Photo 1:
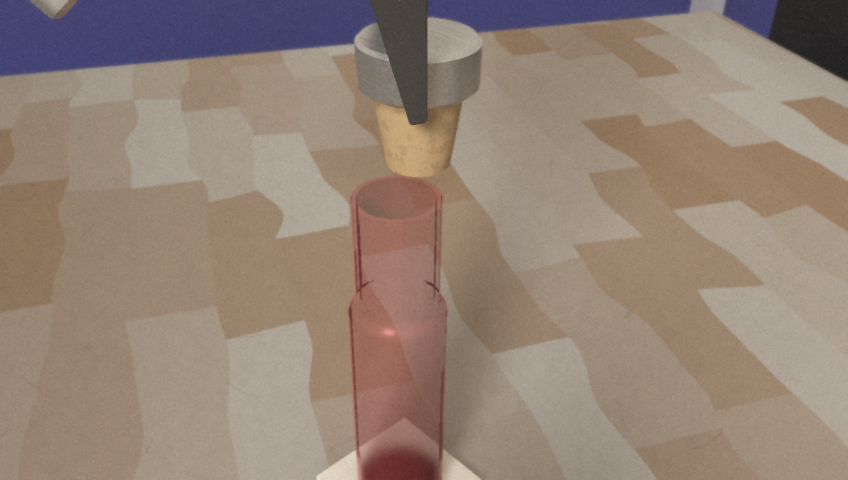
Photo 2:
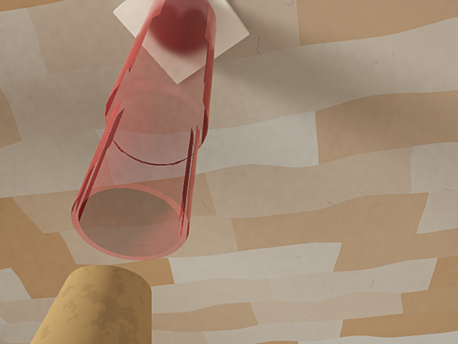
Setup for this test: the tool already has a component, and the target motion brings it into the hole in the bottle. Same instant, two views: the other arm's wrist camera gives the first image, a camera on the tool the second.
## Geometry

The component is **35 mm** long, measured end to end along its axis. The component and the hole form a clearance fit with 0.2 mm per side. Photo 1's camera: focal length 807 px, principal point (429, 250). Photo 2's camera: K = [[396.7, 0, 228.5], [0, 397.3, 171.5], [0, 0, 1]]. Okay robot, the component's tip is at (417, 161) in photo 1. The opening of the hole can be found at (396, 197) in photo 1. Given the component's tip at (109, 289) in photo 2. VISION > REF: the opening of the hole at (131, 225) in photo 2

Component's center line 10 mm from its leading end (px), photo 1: (418, 127)
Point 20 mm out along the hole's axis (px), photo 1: (395, 133)
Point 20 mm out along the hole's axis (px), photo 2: (110, 307)
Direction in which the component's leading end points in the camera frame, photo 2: [0.01, -0.66, 0.75]
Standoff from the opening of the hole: 12.7 mm
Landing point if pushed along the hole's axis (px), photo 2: (122, 241)
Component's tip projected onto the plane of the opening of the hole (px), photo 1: (417, 201)

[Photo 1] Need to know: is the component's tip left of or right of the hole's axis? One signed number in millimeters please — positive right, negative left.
5.9

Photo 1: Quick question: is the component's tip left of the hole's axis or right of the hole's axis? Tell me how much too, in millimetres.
Right, 5.9 mm

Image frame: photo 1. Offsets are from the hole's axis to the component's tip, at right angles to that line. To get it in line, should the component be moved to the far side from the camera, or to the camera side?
To the far side from the camera, 2.3 mm.

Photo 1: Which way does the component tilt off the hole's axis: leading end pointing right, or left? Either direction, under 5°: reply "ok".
ok
